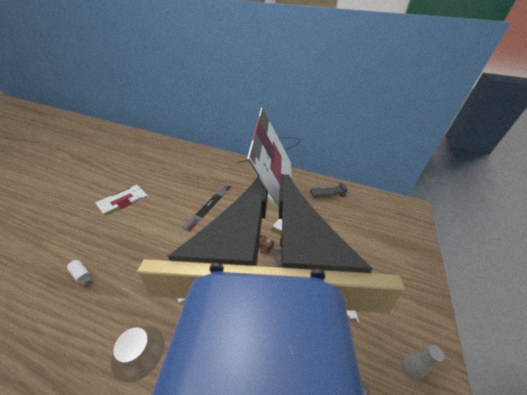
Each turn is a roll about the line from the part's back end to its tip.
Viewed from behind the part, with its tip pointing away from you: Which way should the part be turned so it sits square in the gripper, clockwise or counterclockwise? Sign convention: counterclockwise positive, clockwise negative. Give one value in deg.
-28
